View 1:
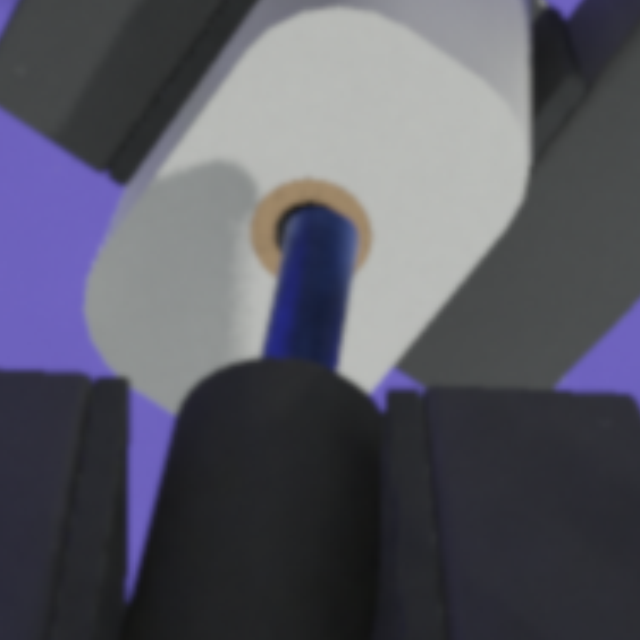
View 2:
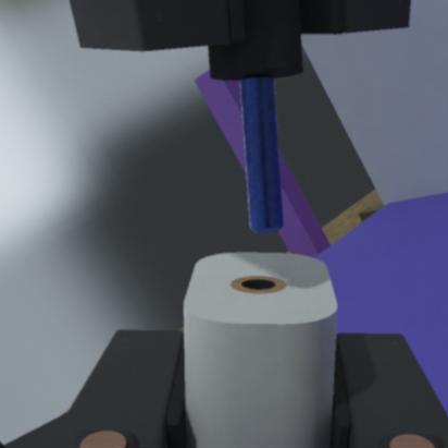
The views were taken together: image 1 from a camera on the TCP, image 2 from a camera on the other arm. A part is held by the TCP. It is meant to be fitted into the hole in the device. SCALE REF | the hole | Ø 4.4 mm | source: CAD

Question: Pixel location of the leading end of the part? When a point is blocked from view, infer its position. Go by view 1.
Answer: (323, 231)

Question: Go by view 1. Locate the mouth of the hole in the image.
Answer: (311, 234)

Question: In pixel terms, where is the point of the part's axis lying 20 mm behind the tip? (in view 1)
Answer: (278, 472)

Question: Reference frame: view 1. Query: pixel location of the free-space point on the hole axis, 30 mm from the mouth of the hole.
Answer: (253, 499)

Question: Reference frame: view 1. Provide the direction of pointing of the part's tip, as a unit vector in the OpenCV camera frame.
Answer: [0.14, -0.56, 0.82]

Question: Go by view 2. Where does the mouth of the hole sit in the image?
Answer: (258, 284)

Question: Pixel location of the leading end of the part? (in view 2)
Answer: (267, 232)

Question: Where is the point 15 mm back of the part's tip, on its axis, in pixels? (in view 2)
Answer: (258, 101)

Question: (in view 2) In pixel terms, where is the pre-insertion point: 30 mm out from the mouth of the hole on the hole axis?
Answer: (262, 32)

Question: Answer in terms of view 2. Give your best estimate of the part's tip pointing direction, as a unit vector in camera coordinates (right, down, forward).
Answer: [0.07, 0.99, 0.14]

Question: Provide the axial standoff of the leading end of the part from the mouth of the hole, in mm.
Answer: 7.8

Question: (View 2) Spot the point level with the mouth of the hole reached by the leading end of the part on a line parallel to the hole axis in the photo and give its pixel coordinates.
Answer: (266, 294)

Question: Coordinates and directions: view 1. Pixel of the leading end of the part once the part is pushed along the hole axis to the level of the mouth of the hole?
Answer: (335, 176)

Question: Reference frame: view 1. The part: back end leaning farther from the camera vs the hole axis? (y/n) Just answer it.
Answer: Yes

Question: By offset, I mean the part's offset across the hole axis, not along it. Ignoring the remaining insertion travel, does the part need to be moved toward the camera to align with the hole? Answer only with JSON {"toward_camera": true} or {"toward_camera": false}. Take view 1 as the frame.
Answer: {"toward_camera": false}

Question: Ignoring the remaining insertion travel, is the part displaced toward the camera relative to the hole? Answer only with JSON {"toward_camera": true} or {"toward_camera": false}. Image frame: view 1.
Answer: {"toward_camera": true}
